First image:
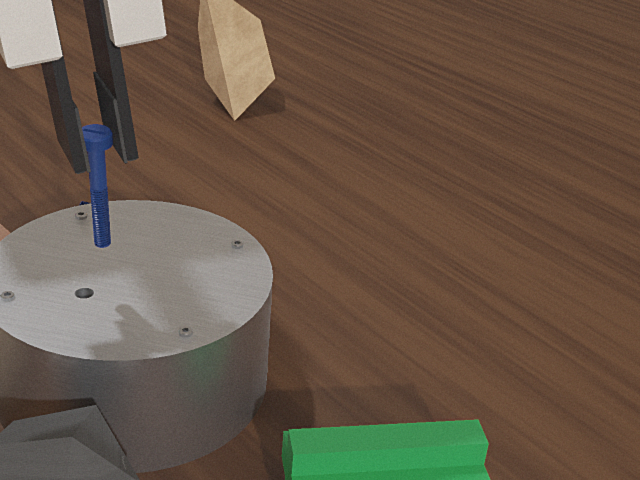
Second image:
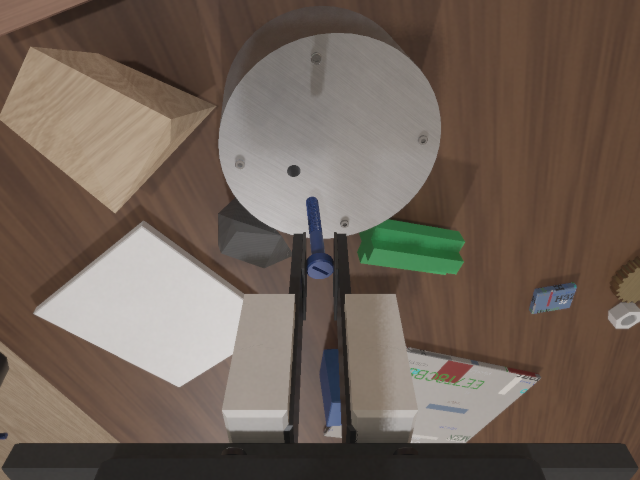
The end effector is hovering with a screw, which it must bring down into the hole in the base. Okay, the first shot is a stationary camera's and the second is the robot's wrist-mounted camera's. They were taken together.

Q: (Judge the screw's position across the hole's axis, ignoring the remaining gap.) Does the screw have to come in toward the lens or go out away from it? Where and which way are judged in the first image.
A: out
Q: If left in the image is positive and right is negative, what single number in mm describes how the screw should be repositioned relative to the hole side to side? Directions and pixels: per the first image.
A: +6.2 mm
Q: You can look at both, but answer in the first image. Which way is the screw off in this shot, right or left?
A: It's off to the right.
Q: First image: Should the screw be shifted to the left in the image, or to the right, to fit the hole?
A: It should be shifted to the left.
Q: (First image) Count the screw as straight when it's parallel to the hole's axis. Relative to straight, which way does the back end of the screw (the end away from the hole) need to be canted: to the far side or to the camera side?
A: Far side
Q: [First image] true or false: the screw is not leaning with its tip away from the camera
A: false
